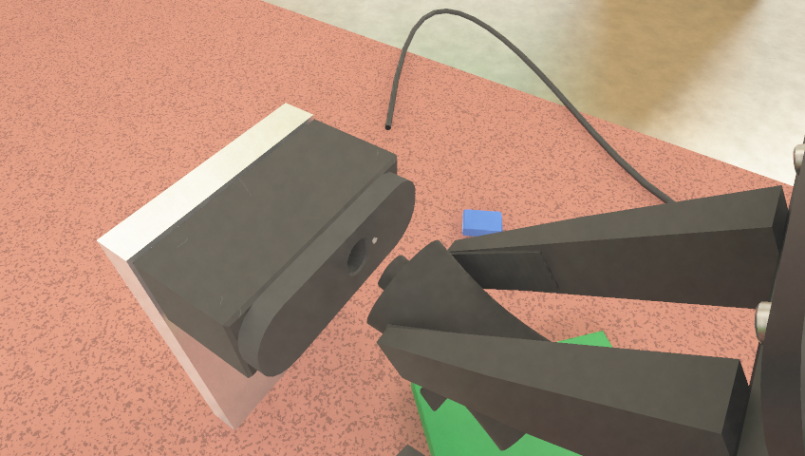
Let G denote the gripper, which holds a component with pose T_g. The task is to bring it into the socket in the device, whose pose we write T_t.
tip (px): [389, 269]
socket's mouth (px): [358, 257]
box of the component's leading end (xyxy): [377, 255, 401, 284]
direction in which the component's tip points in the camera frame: [-0.73, -0.63, 0.28]
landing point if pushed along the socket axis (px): [356, 251]

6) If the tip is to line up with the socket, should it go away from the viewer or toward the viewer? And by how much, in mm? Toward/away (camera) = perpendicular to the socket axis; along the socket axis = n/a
away, 3 mm

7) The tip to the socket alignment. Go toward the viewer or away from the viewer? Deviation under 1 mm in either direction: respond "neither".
away

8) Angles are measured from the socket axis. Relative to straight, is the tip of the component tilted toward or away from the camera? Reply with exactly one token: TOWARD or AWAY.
TOWARD

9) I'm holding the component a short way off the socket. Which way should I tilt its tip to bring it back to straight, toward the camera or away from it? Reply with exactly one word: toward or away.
away

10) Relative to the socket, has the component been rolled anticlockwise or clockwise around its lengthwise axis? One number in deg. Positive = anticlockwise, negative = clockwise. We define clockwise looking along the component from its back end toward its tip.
-17

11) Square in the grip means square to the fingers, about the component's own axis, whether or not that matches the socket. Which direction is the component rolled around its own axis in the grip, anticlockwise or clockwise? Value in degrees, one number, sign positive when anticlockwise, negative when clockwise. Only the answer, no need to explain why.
-16

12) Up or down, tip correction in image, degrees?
Down 13°

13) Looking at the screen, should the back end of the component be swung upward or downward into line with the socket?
upward
